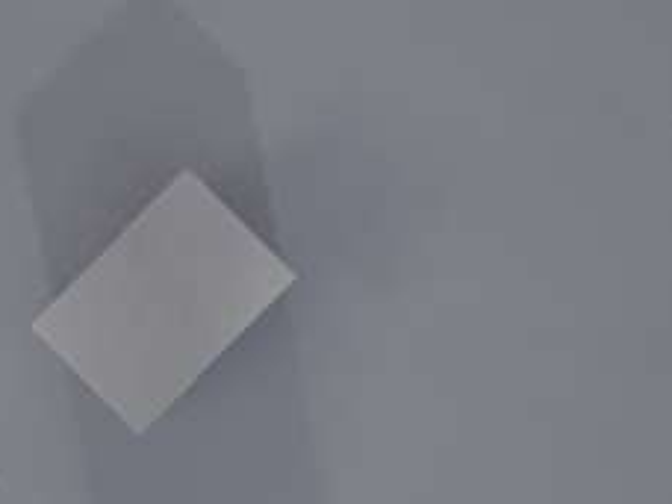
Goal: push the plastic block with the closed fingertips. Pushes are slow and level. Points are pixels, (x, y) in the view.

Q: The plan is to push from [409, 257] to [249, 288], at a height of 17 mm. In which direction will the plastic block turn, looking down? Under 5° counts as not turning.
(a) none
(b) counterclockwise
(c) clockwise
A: a

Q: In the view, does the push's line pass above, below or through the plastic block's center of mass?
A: Through it

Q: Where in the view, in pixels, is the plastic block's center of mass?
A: [167, 303]

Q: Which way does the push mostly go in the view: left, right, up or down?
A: left
